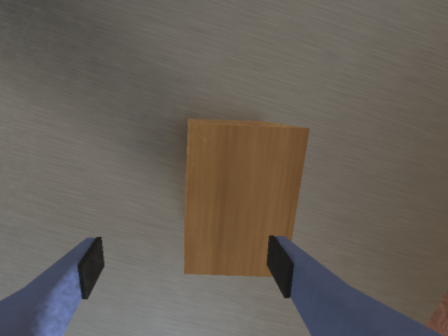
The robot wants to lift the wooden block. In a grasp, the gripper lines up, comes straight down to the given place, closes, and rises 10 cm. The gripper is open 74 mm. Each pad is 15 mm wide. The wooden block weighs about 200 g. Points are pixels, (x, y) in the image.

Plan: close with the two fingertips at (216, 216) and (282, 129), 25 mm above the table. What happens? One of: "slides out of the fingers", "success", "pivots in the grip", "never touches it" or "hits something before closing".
hits something before closing
